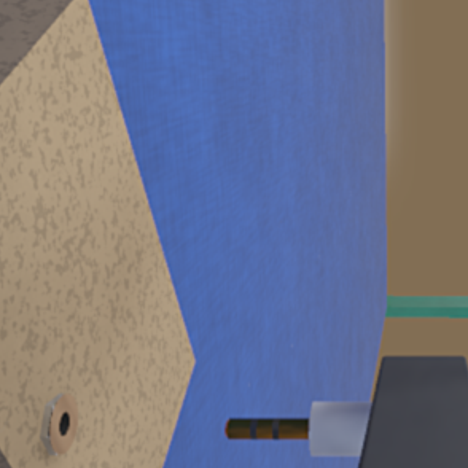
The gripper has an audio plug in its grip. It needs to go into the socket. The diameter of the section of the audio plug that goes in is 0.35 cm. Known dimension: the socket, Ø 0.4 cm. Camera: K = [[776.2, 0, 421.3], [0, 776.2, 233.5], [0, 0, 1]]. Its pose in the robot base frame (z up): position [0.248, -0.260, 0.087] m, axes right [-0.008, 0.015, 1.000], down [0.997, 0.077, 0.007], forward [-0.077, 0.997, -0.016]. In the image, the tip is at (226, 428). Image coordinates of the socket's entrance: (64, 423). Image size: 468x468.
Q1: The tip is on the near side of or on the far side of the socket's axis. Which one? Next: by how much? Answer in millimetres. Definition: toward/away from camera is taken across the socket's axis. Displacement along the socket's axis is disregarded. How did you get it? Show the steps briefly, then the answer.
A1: Tip at (226, 428), socket at (64, 423)
Gap along the axis ≈ 27.7 mm
Pushed straight in, it lands at (56, 426)
Its miss has a component of 7.0 px to the near side
Scale that way ≈ 2.83 px/mm
Offset = 7.0 / 2.83 = 2.5 mm
Answer: 2.5 mm to the near side
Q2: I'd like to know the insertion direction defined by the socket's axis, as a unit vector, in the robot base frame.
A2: [0.00, 0.00, -1.00]
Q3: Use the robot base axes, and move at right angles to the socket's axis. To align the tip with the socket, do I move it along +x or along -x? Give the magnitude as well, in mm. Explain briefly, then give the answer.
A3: Move toward the bottom of the picture ≈ -0.5 mm, along [0.99, -0.17, 0.00]
Move to the far side ≈ 2.5 mm, along [0.17, 0.99, 0.00]
x: -0.5 × 0.99 + 2.5 × 0.17 = -0.1 mm
Answer: 0.1 mm -x
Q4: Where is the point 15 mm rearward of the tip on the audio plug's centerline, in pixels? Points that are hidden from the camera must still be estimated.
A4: (319, 428)
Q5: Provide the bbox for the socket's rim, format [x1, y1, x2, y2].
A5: [58, 411, 69, 436]
